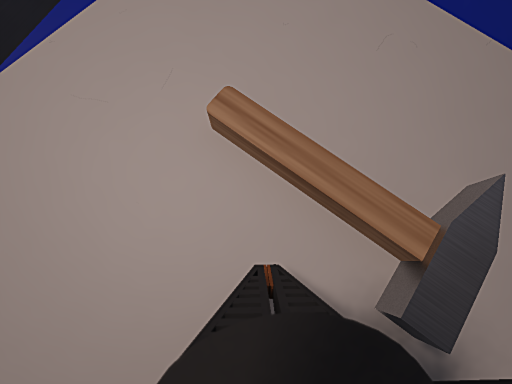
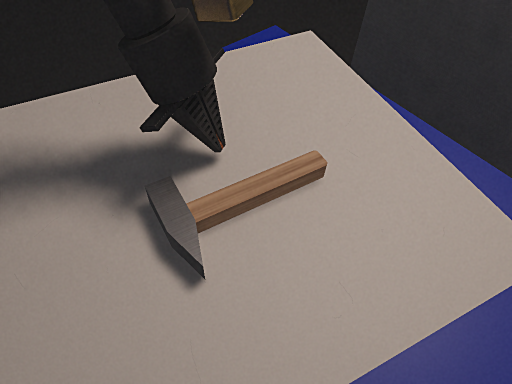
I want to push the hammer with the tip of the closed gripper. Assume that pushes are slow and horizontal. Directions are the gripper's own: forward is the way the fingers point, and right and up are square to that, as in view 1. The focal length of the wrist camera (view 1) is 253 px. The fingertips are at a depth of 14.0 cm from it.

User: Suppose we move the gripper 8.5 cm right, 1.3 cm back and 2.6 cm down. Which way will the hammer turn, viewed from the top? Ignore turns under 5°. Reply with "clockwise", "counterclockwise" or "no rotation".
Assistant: counterclockwise
